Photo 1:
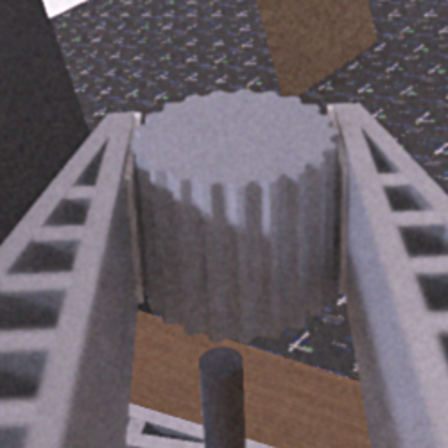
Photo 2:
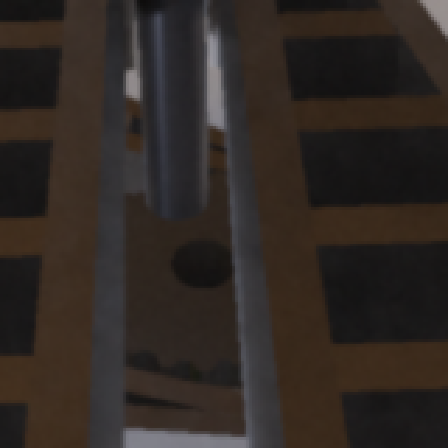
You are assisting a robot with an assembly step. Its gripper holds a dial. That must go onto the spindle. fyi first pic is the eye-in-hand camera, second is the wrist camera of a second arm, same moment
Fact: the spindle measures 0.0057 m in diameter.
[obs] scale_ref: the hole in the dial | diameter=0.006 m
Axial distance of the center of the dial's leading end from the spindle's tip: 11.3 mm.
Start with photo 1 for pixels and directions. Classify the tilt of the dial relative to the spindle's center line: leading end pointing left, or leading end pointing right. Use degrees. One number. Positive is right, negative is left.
0
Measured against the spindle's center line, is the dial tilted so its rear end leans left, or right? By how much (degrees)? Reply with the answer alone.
0°
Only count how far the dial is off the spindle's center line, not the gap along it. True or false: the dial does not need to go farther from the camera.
True
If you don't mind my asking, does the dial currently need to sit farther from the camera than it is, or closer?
closer
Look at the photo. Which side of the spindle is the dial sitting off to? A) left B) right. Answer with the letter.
B
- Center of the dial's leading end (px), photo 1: [240, 280]
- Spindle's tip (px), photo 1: [220, 361]
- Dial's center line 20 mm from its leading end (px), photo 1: [235, 139]
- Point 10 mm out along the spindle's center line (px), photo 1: [217, 297]
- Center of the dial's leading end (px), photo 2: [203, 263]
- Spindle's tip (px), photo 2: [177, 196]
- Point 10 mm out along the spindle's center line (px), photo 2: [180, 276]
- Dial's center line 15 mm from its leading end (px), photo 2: [205, 371]
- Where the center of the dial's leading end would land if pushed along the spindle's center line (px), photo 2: [201, 174]
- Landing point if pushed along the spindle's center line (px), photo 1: [243, 352]
